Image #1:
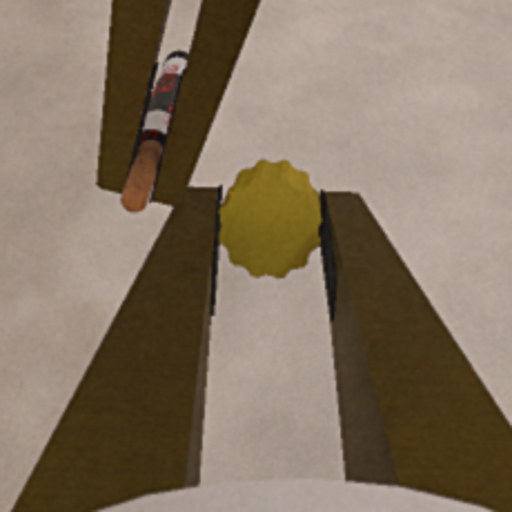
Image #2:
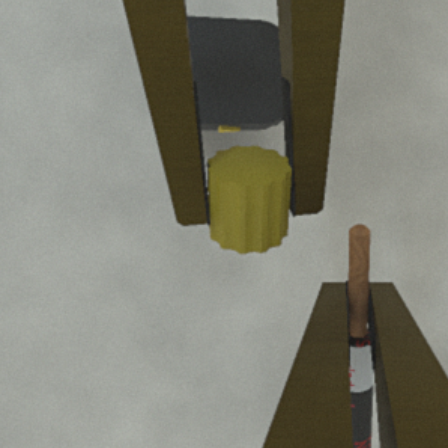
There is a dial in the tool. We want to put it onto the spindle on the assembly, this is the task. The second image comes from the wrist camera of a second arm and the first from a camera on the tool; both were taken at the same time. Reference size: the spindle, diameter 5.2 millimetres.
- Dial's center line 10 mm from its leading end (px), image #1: (270, 218)
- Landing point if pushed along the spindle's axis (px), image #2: (249, 241)
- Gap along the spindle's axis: 3 mm
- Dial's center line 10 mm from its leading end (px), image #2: (249, 192)
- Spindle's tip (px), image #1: (133, 202)

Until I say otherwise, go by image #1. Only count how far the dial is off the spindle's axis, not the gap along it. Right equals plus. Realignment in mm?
-26 mm

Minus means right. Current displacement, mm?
-26 mm

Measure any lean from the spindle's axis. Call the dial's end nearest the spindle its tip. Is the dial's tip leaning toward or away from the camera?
It's leaning away from the camera.

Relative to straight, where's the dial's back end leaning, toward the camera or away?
It's leaning toward the camera.

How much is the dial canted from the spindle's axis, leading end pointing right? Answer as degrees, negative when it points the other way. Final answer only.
5
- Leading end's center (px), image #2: (248, 230)
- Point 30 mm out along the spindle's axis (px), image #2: (362, 102)
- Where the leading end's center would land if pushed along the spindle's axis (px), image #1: (272, 199)

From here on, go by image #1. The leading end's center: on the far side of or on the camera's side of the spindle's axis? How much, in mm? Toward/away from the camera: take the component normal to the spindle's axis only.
4 mm to the camera's side
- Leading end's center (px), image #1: (272, 204)
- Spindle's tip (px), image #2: (359, 226)
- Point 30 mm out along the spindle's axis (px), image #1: (109, 274)

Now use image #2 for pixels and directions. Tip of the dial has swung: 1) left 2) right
1
